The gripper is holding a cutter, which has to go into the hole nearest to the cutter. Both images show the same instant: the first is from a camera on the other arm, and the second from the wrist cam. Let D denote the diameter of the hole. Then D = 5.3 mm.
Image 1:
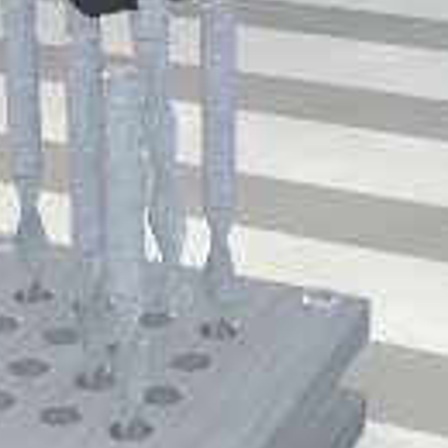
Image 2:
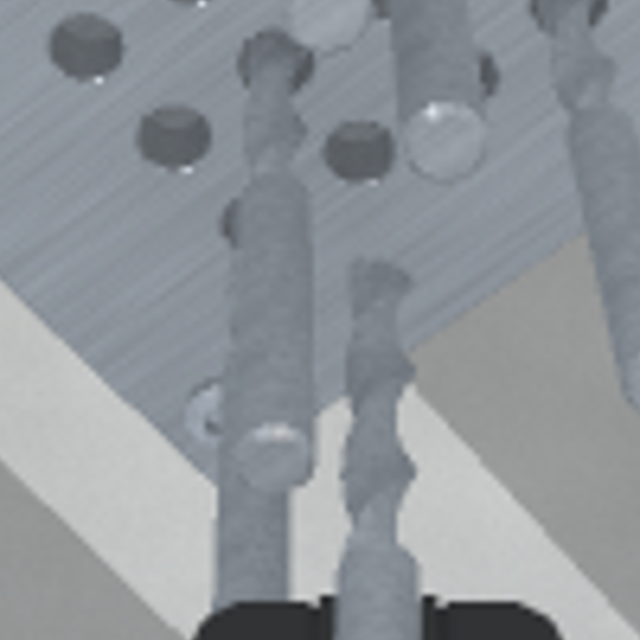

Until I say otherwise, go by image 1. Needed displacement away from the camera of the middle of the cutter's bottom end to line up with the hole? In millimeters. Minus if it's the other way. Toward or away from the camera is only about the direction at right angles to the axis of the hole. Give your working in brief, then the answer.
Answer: Image 1: leading end at (175, 303), hole at (162, 394)
Image 2: leading end at (381, 274), hole at (359, 154)
Let g be the gap along the axis, d the offset away from image 1's camera, and s the offset to the right in image 1
s ≈ 1.8 mm
In image 1 it looks 11.1 mm out along the axis: 0.87 g + 0.49 d = 11.1
In image 2 it looks 8.3 mm out along the axis: 0.5 g - 0.75 d + 0.44 s = 8.3
Solving: g = 13.4 mm, d = -1.1 mm
Answer: +1.1
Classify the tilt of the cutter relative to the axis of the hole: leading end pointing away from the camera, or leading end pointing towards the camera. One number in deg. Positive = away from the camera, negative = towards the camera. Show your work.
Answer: If it were straight, the cutter would be seen about 63° from end-on
It's seen about 66° from end-on
Its back end leans 66 - 63 = 3° away from the camera, so its leading end points towards the camera
Answer: -3
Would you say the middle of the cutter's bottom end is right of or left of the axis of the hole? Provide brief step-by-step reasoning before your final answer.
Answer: Leading end at (175, 303), hole at (162, 394)
Gap along the axis ≈ 13.4 mm
Pushed straight in, it lands at (176, 398)
Its miss has a component of 14.1 px right
Scale that way ≈ 7.82 px/mm
Offset = 14.1 / 7.82 = 1.8 mm
Answer: Right
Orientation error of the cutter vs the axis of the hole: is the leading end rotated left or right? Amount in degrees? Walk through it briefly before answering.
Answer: Leading end at (175, 303)
30 mm back along its center line: (153, 71)
If it were straight, that would be at (172, 74)
The difference has a component of 18.9 px left
At about 8.53 px/mm, that's 18.9 / 8.53 = 2.2 mm
Its back end leans asin(2.2 / 30) = 4° that way, so its leading end points right
Answer: Right, 4°
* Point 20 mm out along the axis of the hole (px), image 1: (159, 252)
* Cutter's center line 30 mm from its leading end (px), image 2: (378, 526)
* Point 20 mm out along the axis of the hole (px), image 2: (368, 305)
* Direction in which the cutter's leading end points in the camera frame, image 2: [-0.02, -0.34, 0.94]
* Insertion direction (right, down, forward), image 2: [-0.06, -0.41, 0.91]
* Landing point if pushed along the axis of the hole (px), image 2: (374, 175)
